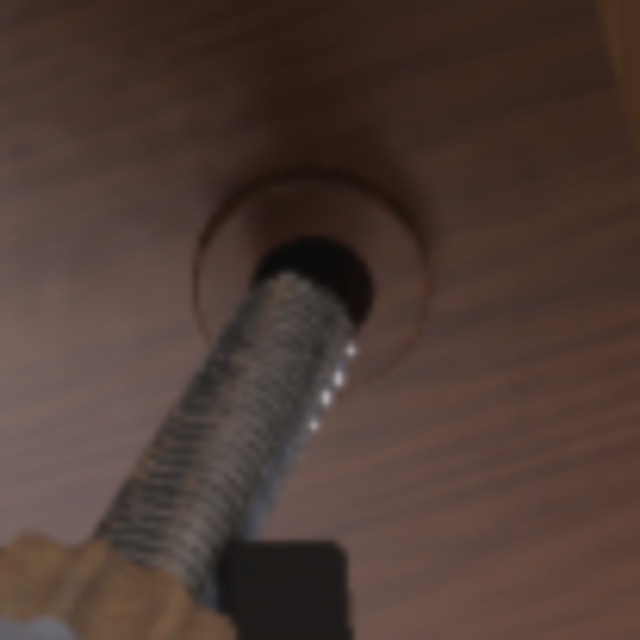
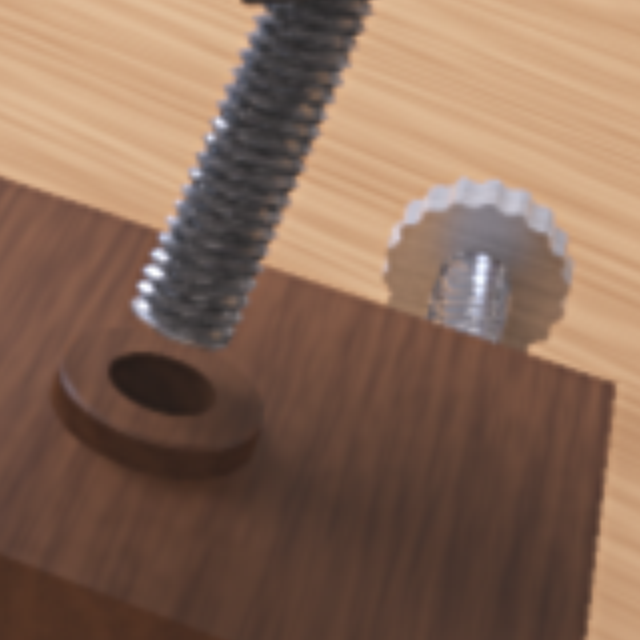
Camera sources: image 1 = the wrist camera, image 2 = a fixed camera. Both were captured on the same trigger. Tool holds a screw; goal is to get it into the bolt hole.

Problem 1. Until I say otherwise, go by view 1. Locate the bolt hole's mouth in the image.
[312, 293]

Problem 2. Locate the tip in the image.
[293, 329]

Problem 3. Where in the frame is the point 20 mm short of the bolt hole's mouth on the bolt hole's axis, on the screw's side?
[318, 409]

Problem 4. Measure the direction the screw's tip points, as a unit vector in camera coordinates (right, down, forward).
[0.34, -0.44, 0.83]

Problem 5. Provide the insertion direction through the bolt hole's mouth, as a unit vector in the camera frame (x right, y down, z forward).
[0.09, -0.46, 0.88]

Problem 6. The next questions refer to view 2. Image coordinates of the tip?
[179, 327]

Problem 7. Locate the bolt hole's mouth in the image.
[162, 383]

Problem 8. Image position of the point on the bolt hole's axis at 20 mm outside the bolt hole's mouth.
[216, 203]

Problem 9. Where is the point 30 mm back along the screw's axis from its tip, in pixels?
[303, 37]

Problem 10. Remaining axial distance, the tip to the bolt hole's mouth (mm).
5.4 mm

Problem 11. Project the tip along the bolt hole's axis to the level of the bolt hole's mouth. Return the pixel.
[165, 374]

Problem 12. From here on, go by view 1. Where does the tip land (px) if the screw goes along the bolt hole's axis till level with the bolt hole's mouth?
[292, 300]

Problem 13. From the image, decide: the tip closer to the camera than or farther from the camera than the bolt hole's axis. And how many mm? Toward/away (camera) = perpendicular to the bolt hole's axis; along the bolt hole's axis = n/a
farther, 0.5 mm

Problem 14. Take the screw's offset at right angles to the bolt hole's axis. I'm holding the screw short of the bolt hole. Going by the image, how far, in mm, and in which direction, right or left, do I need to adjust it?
1.6 mm, right

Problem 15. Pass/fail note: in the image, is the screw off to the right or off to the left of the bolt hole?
Off to the left

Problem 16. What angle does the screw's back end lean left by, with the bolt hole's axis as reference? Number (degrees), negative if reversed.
14.3

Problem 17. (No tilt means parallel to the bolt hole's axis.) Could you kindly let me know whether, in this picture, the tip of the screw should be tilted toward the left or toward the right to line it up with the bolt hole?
The tip should be tilted toward the left.
